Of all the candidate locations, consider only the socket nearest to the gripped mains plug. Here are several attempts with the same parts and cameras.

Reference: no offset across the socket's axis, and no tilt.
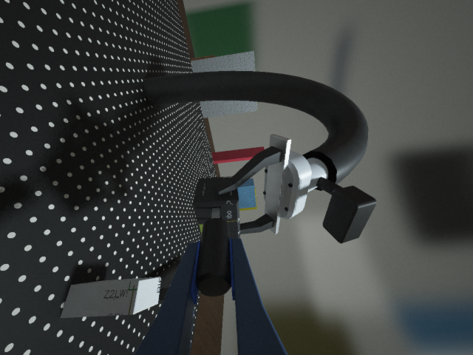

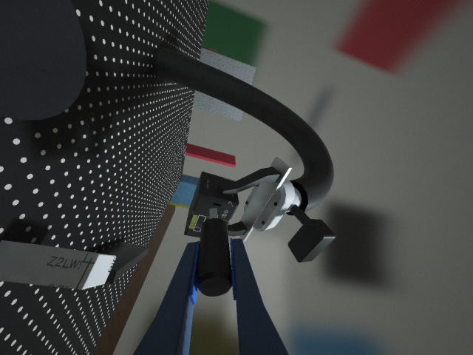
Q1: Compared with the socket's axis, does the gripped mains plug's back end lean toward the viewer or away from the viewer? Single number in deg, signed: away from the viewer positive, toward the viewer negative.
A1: -2

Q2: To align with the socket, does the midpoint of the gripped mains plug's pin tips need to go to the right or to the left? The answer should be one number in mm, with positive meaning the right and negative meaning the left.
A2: +0.7

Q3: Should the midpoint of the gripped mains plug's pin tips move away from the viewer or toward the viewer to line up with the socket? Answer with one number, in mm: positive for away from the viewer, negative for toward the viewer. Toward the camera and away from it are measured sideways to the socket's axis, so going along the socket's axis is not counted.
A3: +3.2

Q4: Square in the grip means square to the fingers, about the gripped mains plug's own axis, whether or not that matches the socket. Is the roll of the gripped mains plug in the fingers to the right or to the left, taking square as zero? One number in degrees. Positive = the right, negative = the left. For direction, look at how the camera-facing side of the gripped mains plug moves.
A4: 0

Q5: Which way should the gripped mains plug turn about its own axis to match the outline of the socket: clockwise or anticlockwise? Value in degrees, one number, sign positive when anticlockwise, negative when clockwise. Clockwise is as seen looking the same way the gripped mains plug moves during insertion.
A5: -24

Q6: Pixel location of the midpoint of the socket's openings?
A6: (215, 209)

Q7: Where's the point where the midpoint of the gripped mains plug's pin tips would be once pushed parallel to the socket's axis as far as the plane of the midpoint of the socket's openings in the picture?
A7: (214, 206)

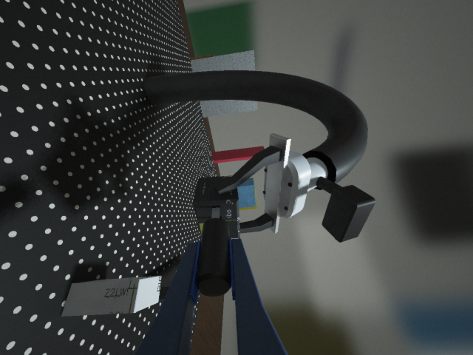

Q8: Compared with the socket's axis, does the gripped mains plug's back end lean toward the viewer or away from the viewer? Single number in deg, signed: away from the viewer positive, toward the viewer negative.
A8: 0

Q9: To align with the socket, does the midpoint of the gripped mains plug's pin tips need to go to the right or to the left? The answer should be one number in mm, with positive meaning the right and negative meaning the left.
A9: -0.2

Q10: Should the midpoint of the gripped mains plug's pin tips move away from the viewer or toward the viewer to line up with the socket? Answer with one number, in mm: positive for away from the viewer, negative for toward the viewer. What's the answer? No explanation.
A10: +0.1

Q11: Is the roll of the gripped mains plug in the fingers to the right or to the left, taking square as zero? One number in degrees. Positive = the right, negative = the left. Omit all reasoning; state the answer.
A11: 0

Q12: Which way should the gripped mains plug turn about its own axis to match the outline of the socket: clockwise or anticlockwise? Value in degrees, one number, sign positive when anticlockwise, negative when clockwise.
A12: 0

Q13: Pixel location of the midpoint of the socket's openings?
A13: (216, 212)

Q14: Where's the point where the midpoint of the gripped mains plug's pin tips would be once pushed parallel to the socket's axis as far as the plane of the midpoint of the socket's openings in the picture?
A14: (216, 212)
